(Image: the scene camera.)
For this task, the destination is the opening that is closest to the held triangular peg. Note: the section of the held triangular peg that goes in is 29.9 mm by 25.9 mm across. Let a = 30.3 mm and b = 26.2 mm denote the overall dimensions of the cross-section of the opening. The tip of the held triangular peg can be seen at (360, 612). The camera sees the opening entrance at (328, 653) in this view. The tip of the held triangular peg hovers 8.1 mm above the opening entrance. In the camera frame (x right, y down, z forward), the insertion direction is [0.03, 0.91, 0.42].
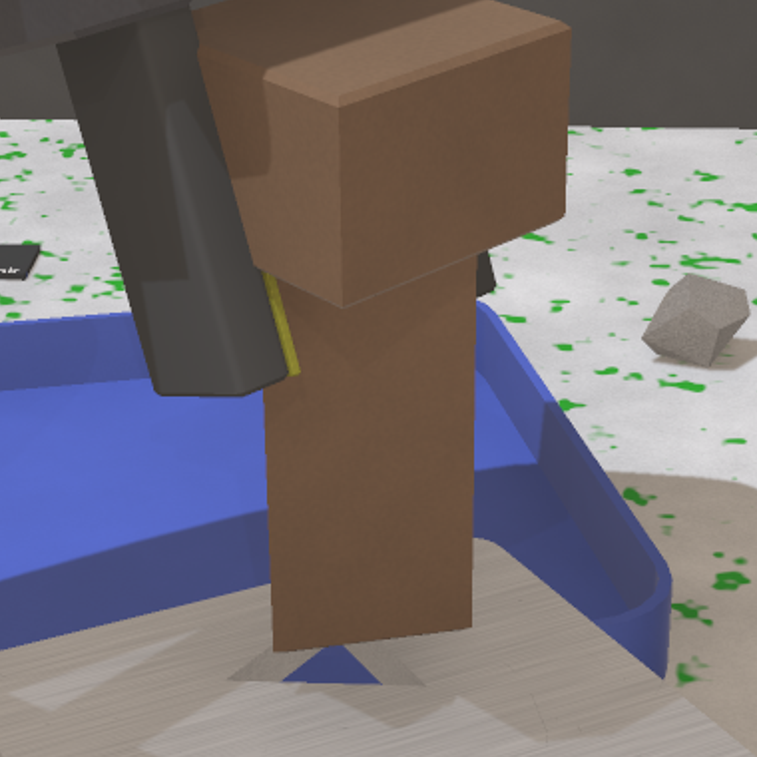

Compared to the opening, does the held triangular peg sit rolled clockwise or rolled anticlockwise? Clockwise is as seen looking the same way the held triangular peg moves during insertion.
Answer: Anticlockwise
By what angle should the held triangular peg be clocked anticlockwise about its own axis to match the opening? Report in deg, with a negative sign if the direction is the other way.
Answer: -15
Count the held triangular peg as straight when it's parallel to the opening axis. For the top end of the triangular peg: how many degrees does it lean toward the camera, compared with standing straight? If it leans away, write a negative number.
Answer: +4°
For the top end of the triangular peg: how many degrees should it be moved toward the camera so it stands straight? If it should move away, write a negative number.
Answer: -4°
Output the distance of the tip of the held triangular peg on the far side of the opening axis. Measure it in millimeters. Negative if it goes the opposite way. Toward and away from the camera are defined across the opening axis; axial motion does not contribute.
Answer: -2
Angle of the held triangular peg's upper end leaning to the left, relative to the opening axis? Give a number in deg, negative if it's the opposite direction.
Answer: 0
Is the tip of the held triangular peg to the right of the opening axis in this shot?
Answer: Yes
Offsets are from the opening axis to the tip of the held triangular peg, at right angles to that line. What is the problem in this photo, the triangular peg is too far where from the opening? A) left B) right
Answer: B
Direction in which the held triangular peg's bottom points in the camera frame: [0.04, 0.88, 0.48]
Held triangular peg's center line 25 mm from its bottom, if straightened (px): (359, 463)
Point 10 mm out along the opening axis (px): (327, 596)
